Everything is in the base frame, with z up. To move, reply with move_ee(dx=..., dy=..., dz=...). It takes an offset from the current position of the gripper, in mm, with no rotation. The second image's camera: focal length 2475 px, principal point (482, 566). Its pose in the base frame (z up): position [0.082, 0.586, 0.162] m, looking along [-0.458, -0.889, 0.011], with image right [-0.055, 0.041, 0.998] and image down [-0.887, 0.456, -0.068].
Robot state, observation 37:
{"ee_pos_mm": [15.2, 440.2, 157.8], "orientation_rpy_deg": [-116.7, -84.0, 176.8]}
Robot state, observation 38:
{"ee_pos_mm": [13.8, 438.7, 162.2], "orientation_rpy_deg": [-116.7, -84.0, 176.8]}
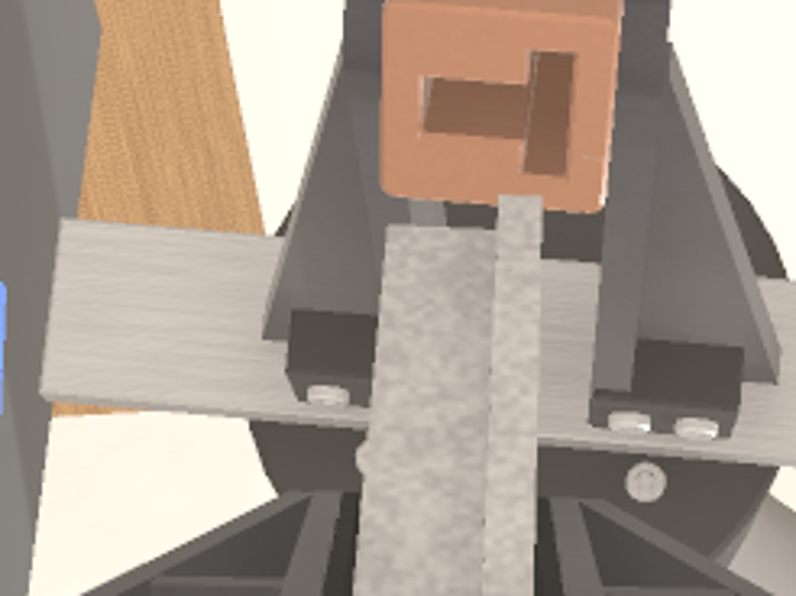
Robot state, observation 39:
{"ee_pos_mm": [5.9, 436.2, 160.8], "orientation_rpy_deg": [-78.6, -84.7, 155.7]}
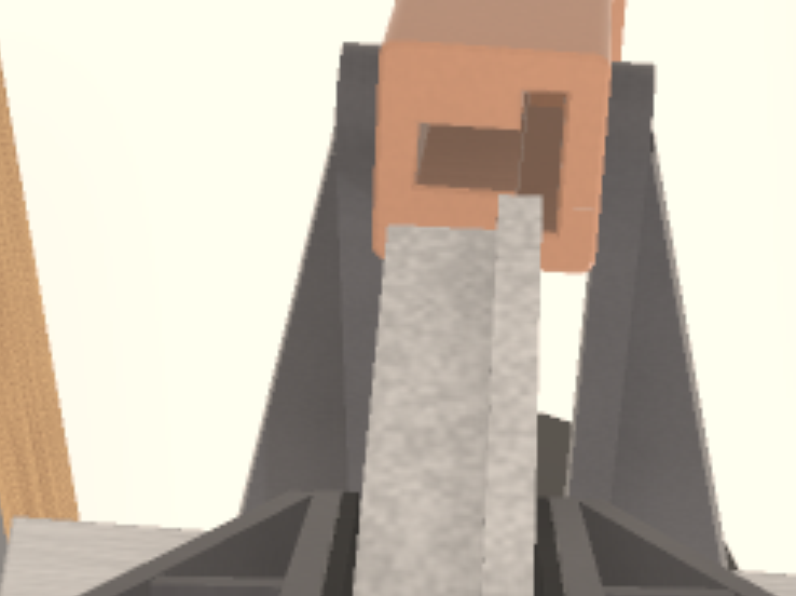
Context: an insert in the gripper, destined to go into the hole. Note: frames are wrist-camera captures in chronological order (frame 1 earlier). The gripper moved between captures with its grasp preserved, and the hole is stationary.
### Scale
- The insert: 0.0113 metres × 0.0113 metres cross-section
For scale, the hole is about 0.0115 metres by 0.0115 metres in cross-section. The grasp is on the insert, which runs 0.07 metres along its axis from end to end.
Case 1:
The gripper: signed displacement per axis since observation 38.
[-7.9, -2.5, -1.4]

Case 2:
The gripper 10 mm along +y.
move_ee(dx=0.0, dy=10.0, dz=0.0)
